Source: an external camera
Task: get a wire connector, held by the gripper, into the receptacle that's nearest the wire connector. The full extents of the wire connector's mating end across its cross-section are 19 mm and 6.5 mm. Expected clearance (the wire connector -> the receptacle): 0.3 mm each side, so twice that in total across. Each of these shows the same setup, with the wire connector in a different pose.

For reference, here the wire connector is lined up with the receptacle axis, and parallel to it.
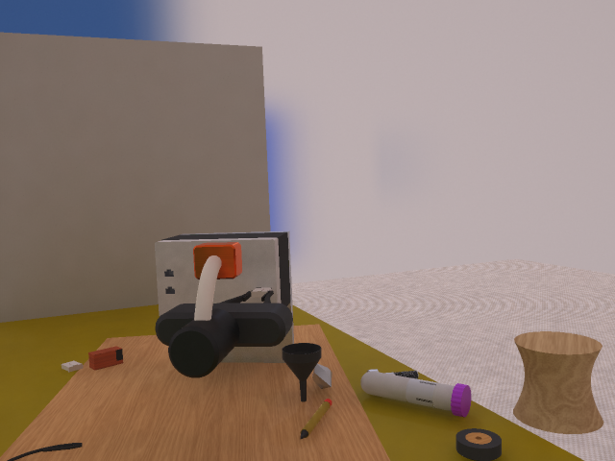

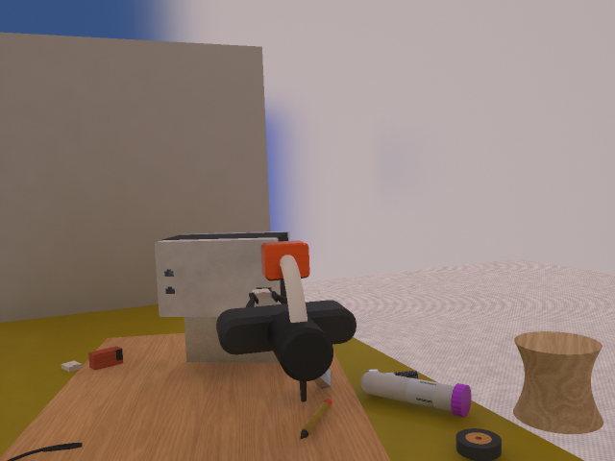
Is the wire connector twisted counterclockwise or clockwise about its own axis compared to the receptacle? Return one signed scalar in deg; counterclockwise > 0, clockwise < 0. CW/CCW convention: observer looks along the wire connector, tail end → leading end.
0.1

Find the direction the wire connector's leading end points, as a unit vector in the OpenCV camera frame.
[-0.22, -0.09, 0.97]

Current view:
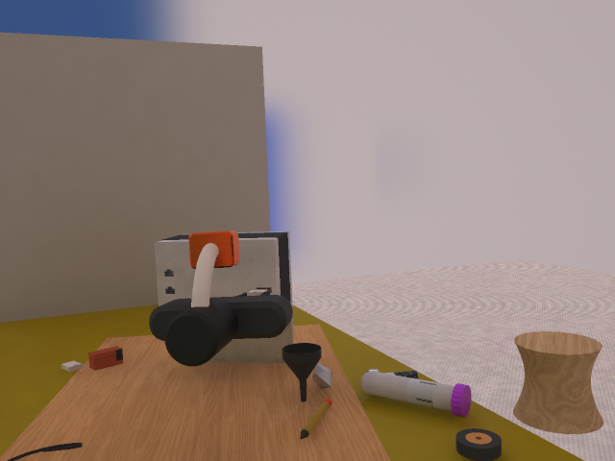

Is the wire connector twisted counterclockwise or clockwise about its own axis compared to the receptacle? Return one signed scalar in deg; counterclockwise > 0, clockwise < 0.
1.5

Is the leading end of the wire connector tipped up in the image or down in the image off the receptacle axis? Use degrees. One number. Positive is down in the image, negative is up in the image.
3.5

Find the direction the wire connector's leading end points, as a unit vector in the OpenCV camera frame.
[0.12, -0.03, 0.99]

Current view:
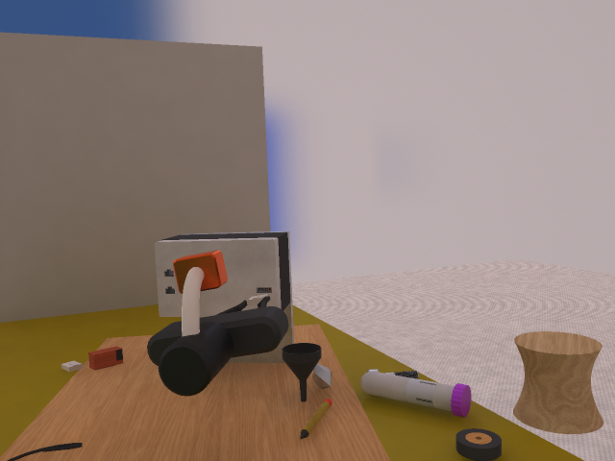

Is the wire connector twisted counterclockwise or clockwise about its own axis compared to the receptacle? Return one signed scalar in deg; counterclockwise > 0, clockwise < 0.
8.9

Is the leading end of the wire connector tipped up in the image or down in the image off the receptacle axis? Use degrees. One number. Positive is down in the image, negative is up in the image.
2.1

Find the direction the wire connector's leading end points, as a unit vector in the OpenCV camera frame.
[0.13, -0.06, 0.99]

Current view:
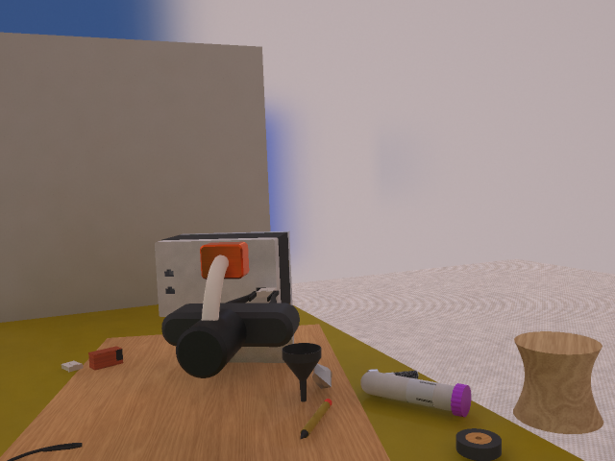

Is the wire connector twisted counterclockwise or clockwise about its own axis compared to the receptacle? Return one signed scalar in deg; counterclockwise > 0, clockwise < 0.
2.1

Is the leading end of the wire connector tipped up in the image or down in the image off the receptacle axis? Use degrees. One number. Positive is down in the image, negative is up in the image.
0.0

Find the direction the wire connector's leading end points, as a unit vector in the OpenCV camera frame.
[0.15, -0.09, 0.99]

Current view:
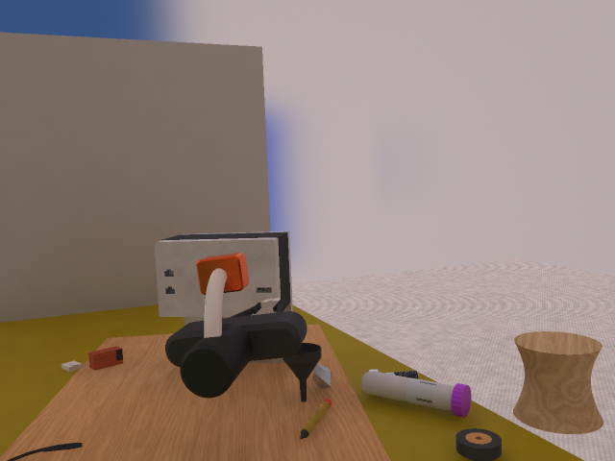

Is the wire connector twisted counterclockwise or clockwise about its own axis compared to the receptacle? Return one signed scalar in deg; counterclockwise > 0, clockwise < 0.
6.0

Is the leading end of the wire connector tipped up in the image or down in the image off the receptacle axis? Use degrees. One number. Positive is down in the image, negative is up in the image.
4.1

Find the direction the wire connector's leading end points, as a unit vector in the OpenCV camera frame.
[0.09, -0.02, 1.00]

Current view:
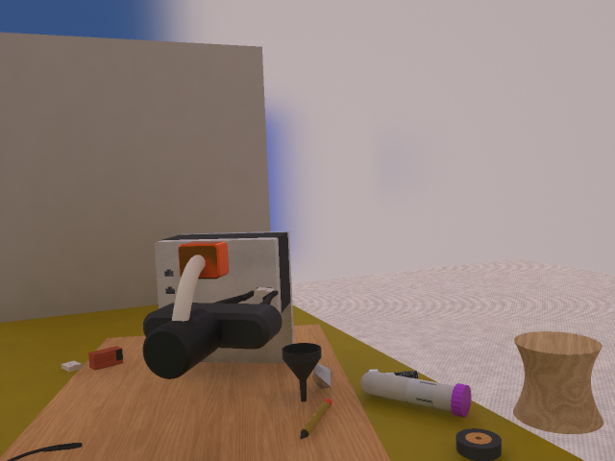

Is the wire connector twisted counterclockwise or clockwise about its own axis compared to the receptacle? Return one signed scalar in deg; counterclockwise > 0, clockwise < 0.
-6.6

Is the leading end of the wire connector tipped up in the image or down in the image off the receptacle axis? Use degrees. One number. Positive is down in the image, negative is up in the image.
2.3

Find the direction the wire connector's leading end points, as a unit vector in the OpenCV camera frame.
[0.10, -0.05, 0.99]

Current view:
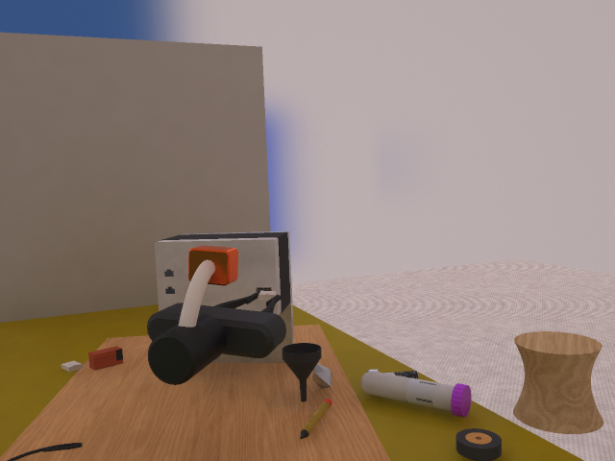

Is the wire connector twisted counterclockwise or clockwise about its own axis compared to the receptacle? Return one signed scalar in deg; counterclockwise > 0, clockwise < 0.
-4.8

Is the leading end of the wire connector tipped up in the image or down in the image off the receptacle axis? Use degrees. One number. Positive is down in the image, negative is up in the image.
0.5

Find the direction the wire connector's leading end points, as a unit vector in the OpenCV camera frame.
[0.00, -0.08, 1.00]
